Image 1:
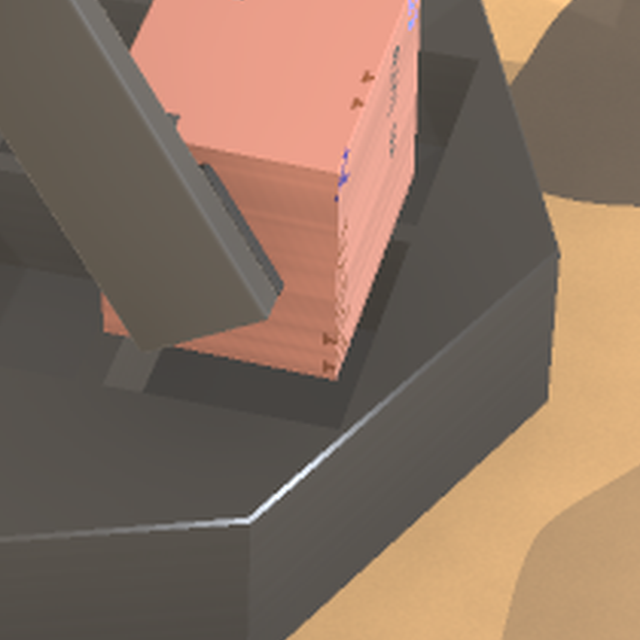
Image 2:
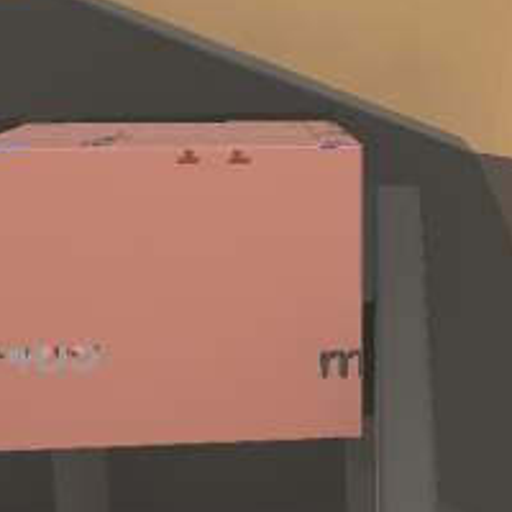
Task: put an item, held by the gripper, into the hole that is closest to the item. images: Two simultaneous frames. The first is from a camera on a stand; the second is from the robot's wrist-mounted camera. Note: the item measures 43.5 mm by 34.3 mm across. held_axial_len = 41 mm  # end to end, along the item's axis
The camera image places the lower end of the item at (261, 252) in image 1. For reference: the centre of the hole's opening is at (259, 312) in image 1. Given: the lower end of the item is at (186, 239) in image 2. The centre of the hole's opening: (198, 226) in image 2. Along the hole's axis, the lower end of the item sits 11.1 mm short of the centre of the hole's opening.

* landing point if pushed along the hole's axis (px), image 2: (196, 226)
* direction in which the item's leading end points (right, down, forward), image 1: [0.02, 0.70, 0.72]
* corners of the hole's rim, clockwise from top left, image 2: (49, 117), (335, 110), (341, 330), (67, 336)
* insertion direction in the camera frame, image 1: [0.00, 0.77, 0.64]
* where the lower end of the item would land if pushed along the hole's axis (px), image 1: (260, 311)
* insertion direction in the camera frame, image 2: [0.00, -0.22, 0.98]
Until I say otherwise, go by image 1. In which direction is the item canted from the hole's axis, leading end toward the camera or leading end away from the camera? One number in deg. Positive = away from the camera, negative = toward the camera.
6
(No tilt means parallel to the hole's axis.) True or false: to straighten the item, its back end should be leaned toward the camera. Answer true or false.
false
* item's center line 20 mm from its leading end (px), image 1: (261, 152)
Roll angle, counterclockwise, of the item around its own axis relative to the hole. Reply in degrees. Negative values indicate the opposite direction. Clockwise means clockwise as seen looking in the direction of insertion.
-1
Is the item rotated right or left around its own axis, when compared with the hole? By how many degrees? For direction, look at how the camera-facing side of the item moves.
1° left
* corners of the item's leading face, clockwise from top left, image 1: (192, 131), (413, 175), (335, 381), (103, 332)
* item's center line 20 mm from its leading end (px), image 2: (179, 265)
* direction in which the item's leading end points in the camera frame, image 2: [-0.11, -0.20, 0.97]
